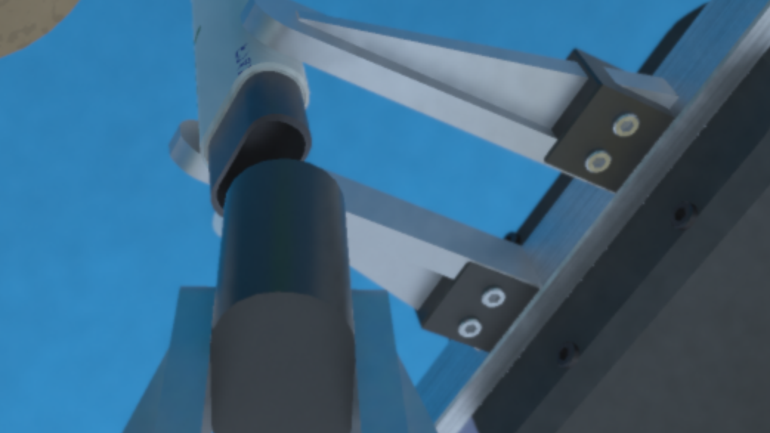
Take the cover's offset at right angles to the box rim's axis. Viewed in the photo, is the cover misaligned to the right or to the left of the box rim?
Right
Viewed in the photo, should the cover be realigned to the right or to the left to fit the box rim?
Left
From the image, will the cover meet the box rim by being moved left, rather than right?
Yes
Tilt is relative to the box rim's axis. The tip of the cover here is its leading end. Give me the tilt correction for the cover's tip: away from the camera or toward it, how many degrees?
Toward the camera, 3°
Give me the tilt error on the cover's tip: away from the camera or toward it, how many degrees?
Away from the camera, 3°
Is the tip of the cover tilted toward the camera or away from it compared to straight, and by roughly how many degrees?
Away from the camera, 3°
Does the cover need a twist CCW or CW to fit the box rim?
It needs a 28° twist CW.
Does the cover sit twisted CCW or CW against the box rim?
It sits twisted 28° CCW.
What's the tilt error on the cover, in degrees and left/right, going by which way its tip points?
5° right
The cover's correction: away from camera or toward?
Away from the camera.
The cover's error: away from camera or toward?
Toward the camera.
